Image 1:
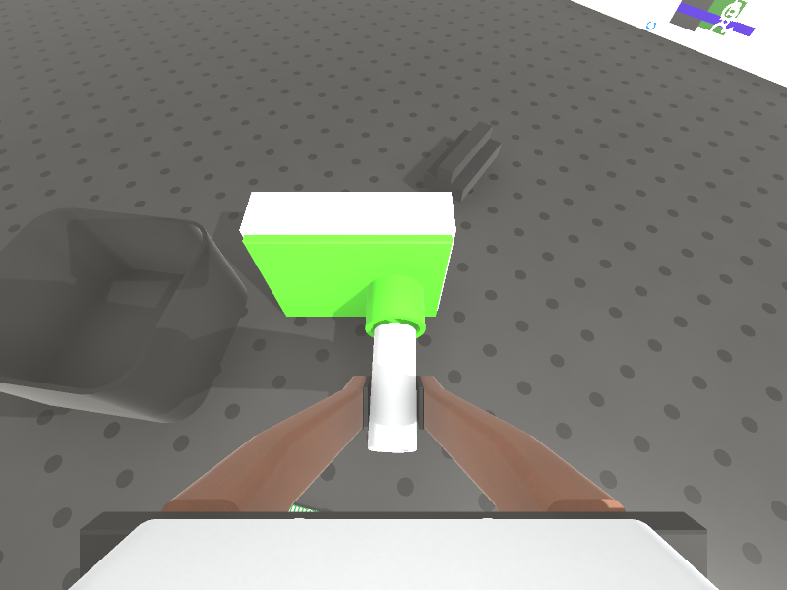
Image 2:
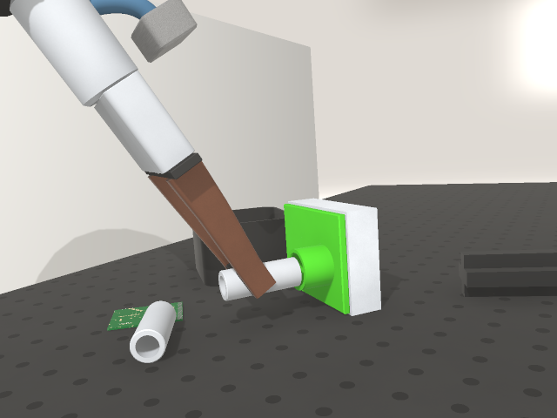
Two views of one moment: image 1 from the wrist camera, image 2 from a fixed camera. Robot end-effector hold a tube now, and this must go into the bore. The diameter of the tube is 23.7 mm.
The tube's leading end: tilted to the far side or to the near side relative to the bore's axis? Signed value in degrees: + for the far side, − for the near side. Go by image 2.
-2
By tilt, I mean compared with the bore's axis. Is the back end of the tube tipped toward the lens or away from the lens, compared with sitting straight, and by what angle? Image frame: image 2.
Away from the lens, 2°
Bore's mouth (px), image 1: (395, 329)
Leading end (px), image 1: (395, 331)
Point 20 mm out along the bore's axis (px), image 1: (395, 363)
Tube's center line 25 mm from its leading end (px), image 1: (394, 374)
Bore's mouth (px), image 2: (296, 269)
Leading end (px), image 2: (295, 271)
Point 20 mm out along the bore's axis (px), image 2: (273, 273)
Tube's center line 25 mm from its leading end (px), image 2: (266, 277)
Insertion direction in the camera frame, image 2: [0.91, -0.11, 0.39]
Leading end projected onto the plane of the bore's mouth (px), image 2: (296, 271)
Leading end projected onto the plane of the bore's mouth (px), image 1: (395, 330)
